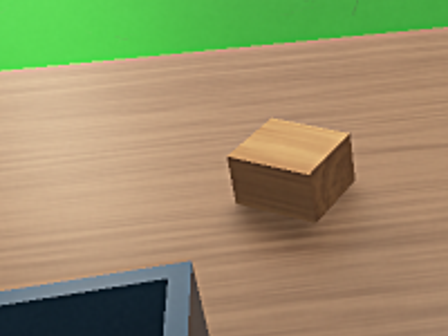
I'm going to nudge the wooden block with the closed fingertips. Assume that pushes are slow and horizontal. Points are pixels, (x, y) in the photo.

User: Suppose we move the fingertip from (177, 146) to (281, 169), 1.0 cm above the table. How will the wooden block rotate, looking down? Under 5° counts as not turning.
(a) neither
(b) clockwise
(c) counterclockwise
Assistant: c
